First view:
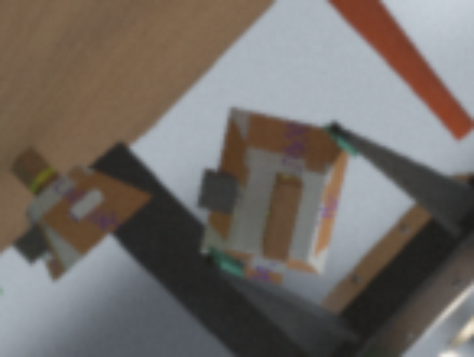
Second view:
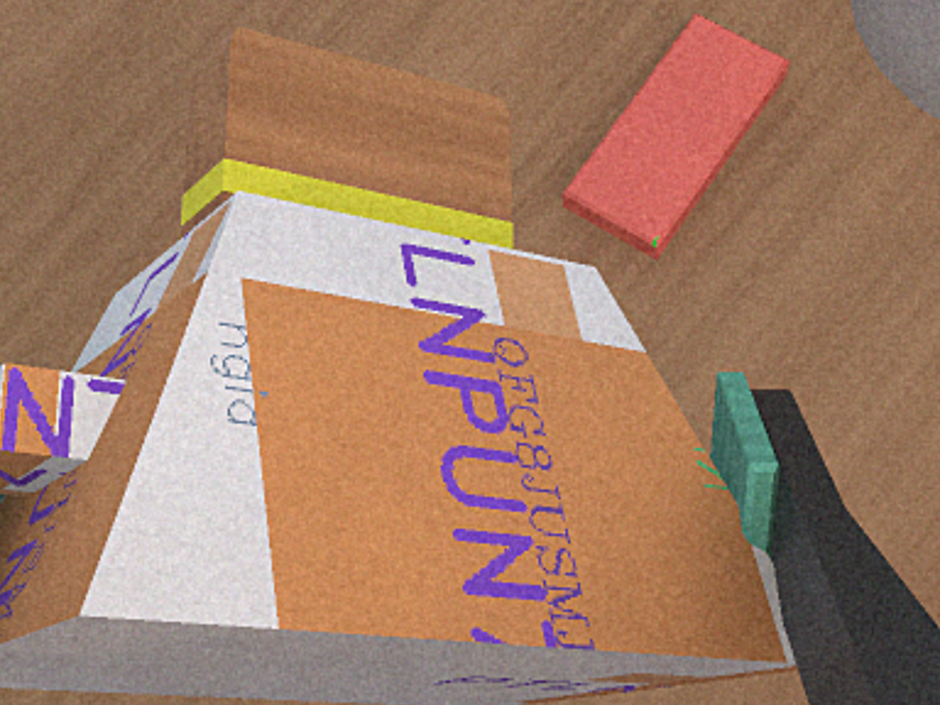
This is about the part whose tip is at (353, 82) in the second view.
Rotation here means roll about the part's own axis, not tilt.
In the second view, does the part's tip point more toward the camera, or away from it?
Away

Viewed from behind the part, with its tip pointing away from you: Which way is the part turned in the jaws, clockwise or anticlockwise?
Clockwise

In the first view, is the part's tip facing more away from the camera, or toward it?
Toward
